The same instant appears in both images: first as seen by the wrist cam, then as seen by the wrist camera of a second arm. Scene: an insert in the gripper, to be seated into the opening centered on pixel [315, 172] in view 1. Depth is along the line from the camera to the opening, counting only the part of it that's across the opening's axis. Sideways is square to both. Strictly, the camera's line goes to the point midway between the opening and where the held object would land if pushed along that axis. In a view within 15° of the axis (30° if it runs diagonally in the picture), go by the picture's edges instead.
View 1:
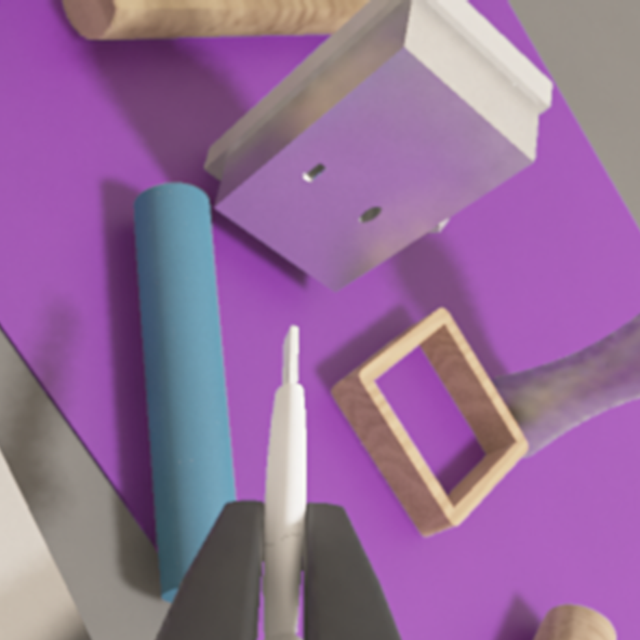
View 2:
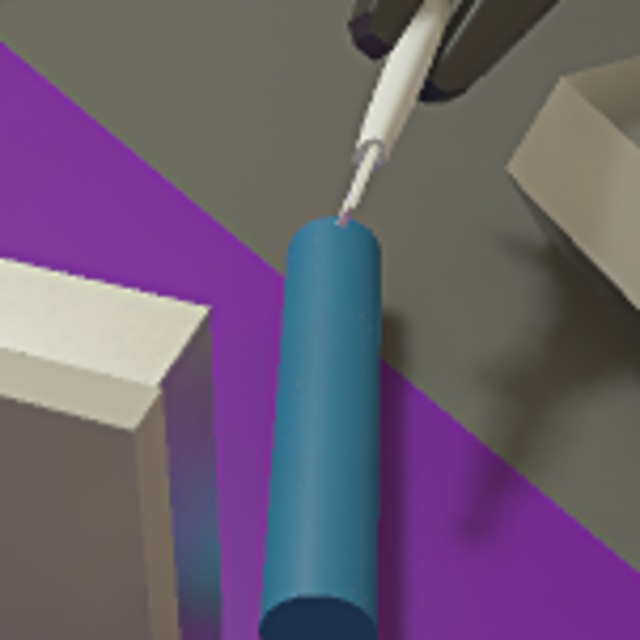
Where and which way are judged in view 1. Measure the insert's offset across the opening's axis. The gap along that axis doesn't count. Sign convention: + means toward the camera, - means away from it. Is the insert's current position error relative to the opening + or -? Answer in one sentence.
The error is +.

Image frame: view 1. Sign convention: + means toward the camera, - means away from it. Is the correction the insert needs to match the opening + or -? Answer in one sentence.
The correction is -.

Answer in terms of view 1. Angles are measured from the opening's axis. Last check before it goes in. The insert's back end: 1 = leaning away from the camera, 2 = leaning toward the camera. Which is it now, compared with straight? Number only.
2

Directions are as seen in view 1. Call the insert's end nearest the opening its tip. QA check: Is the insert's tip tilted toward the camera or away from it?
The tip is tilted 2° away from the camera.

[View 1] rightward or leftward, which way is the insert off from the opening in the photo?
rightward

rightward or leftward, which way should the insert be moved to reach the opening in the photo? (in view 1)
leftward

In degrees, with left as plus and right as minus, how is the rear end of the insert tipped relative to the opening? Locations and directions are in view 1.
-7°

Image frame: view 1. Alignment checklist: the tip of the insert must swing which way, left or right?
right

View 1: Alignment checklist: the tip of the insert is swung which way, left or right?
left

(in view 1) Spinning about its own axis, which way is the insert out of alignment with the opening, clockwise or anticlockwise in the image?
It's out anticlockwise.

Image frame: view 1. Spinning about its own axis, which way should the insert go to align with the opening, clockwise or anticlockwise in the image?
It should go clockwise.

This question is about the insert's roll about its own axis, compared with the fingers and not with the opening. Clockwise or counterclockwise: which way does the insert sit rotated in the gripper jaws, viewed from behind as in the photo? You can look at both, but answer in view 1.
Clockwise

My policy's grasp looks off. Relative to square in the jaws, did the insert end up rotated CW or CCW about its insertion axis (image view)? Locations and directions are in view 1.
CW

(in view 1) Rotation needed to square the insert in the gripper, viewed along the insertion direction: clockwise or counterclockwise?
Counterclockwise
